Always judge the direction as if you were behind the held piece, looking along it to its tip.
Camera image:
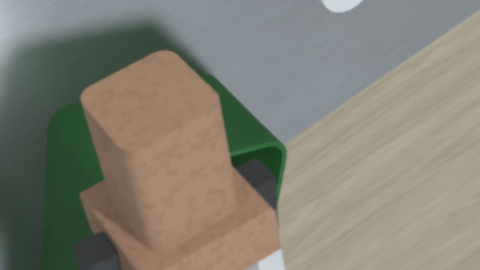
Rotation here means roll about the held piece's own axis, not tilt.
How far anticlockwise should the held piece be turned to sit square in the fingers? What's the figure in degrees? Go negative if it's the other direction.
1.4
